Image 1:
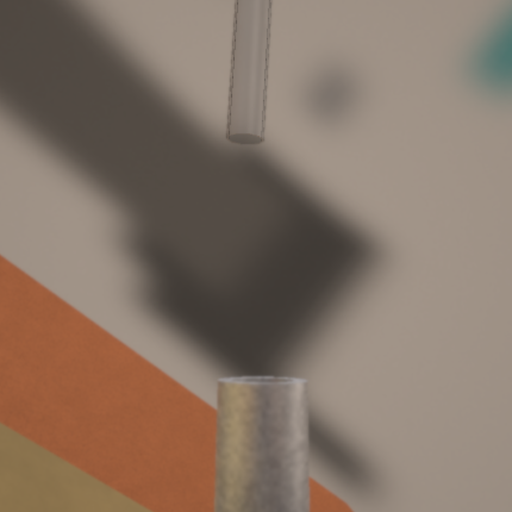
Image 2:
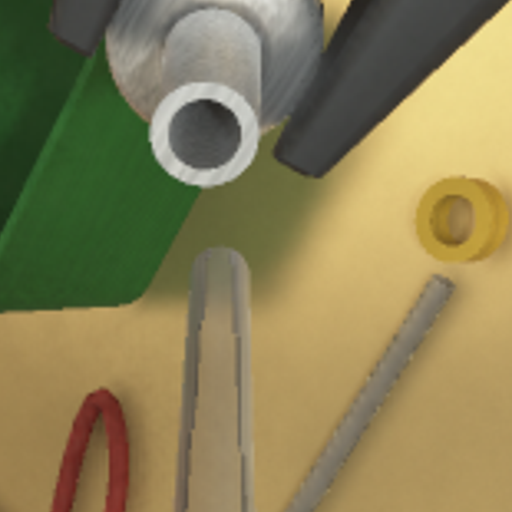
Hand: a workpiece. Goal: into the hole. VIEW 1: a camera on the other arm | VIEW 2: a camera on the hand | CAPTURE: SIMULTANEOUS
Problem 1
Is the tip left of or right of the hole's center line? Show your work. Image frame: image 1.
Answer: Tip at [245, 139], hole at [262, 380]
Gap along the axis ≈ 40.7 mm
Pushed straight in, it lands at [241, 380]
Its miss has a component of 21.8 px left
Scale that way ≈ 6.35 px/mm
Offset = 21.8 / 6.35 = 3.4 mm
Final answer: Left
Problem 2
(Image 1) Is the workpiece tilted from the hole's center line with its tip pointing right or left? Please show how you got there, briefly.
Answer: Tip at [245, 139]
20 mm back along its center line: [251, 30]
If it were straight, that would be at [246, 39]
The difference has a component of 5.0 px right
At about 5.47 px/mm, that's 5.0 / 5.47 = 0.9 mm
Its tail end leans asin(0.9 / 20) = 3° that way, so its tip points left
Final answer: Left
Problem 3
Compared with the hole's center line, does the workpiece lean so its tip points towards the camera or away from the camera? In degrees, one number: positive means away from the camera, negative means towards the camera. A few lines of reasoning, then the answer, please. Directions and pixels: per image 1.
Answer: Tip at [245, 139]
20 mm back along its center line: [251, 30]
If it were straight, that would be at [246, 39]
The difference has a component of 9.5 px towards the camera
At about 3.58 px/mm, that's 9.5 / 3.58 = 2.7 mm
Its tail end leans asin(2.7 / 20) = 8° that way, so its tip points away from the camera
Final answer: +8
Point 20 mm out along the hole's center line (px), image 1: [263, 255]
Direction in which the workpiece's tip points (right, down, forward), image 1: [-0.06, 0.99, -0.09]
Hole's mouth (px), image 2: [204, 134]
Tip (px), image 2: [219, 275]
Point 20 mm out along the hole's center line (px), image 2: [198, 193]
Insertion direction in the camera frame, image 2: [0.06, -0.55, 0.83]
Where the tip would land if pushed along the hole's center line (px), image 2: [229, 144]
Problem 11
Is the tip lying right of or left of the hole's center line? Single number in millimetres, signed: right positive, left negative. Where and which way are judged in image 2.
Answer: +3.3
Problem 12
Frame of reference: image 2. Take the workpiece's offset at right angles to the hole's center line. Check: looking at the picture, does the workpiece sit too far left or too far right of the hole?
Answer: Too far right
